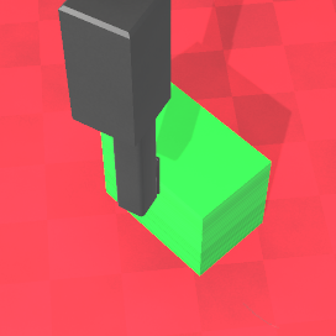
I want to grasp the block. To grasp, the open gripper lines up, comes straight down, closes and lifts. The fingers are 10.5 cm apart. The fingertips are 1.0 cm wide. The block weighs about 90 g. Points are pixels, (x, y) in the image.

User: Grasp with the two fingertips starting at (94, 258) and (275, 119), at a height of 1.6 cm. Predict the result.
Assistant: It's held firmly, and lifts cleanly.
